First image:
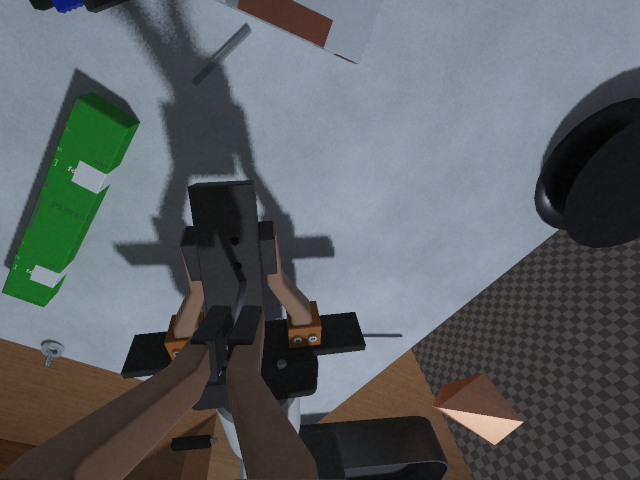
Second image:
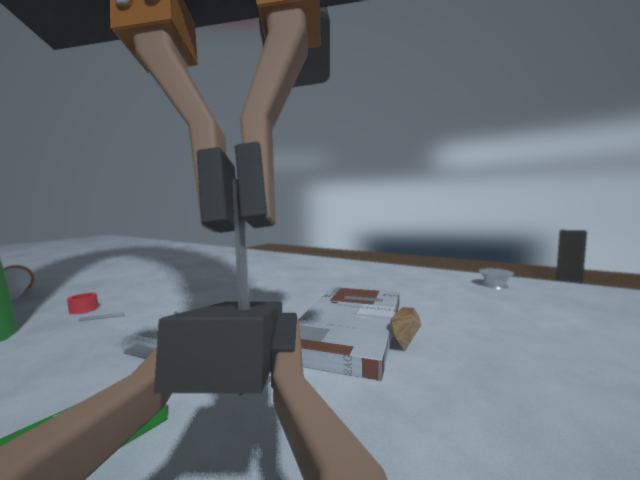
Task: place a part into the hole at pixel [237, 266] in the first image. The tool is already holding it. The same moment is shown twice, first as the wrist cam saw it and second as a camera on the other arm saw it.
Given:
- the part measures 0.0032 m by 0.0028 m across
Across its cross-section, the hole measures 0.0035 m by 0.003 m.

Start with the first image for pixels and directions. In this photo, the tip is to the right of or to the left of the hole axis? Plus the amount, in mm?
Right, 3.8 mm

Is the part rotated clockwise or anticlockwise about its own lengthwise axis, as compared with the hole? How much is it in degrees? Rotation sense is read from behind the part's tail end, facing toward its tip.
Unclear from this view: probably between 15.0° clockwise and 16.0° anticlockwise. A closer look or another angle would help.

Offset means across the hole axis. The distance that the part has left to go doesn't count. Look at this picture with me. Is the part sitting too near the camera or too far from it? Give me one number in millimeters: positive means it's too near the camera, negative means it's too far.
-6.8 mm

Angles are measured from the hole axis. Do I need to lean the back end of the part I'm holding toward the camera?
Yes.

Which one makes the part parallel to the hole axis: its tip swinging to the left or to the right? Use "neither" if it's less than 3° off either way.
neither

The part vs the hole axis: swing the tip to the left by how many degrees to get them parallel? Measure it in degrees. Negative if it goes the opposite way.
0.6

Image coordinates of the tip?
(243, 283)

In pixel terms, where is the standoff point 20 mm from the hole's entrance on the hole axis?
(231, 287)

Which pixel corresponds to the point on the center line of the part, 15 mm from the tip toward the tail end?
(239, 305)

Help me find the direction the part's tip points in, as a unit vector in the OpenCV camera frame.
[-0.08, -0.39, 0.92]

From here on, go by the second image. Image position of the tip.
(243, 310)

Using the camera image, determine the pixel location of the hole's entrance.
(243, 308)

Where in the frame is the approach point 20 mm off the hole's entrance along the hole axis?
(245, 241)

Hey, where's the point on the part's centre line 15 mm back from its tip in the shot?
(241, 254)

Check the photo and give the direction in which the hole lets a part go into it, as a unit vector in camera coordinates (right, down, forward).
[0.00, 0.99, -0.14]

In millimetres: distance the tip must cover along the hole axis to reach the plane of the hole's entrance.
0.3 mm

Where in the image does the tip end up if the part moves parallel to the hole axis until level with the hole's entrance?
(243, 311)

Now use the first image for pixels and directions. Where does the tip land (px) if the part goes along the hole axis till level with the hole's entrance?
(243, 283)

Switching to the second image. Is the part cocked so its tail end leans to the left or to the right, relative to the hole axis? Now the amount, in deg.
Left, 4.0°
